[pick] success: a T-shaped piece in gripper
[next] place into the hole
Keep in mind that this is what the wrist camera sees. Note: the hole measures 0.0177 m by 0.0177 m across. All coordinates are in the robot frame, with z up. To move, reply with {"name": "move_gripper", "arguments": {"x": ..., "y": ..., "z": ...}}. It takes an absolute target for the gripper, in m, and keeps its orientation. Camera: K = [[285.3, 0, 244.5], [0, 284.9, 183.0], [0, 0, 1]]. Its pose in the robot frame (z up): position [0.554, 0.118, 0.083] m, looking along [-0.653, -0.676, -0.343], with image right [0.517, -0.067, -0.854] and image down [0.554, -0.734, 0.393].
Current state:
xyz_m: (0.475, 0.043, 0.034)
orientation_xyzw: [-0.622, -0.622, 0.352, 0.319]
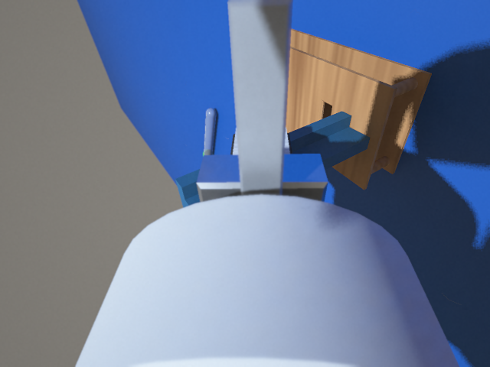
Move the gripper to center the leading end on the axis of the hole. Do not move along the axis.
{"name": "move_gripper", "arguments": {"x": 0.462, "y": 0.042, "z": 0.034}}

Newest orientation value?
[-0.622, -0.622, 0.352, 0.319]
